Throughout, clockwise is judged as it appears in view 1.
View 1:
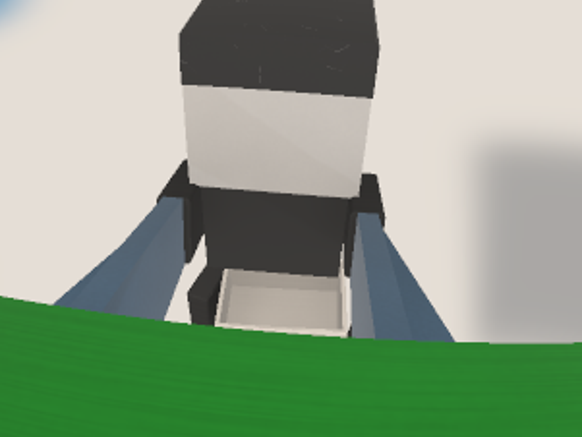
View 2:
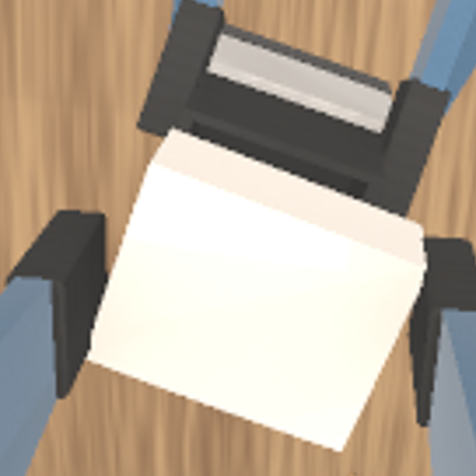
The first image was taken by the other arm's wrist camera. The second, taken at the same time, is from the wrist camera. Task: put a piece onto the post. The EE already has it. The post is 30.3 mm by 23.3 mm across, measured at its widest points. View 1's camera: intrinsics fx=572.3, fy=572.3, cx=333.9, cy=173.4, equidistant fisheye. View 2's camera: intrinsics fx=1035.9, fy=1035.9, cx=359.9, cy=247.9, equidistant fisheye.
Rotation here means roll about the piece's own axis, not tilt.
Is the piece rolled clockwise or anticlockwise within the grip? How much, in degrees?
18° anticlockwise
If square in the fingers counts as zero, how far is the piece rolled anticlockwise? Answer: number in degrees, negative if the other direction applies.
18
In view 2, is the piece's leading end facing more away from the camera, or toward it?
away
